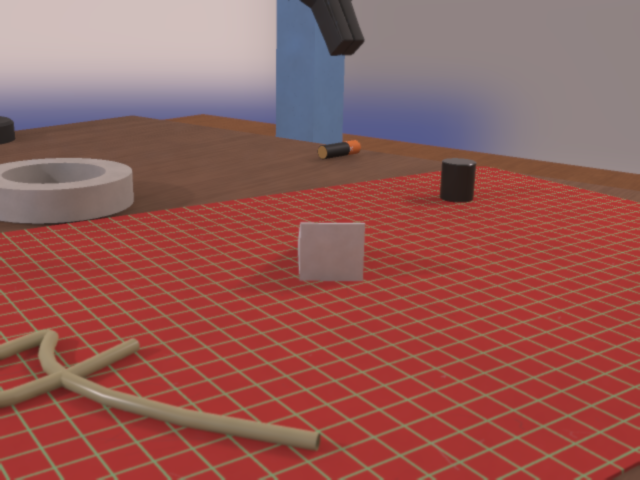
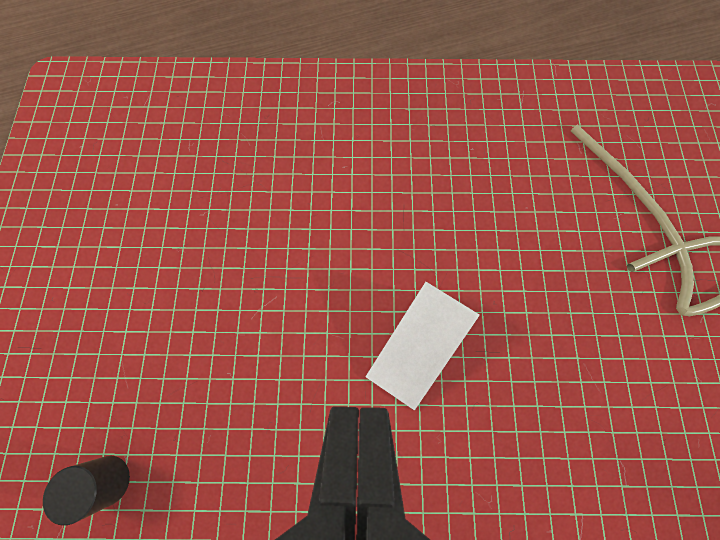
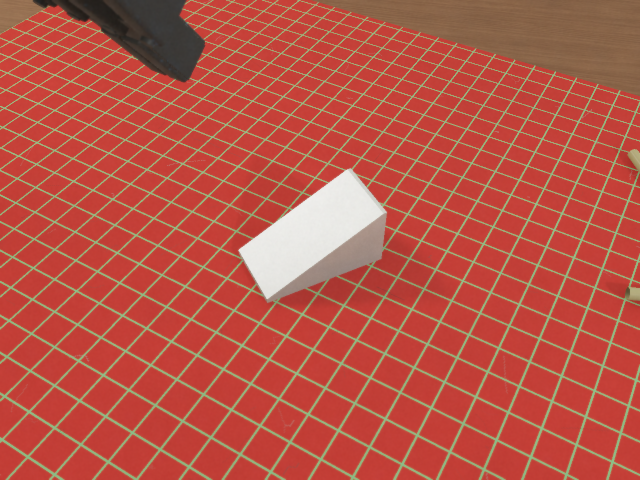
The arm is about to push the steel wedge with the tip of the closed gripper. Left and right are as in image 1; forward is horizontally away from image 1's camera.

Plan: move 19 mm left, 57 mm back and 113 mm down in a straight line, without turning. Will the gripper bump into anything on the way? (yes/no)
yes
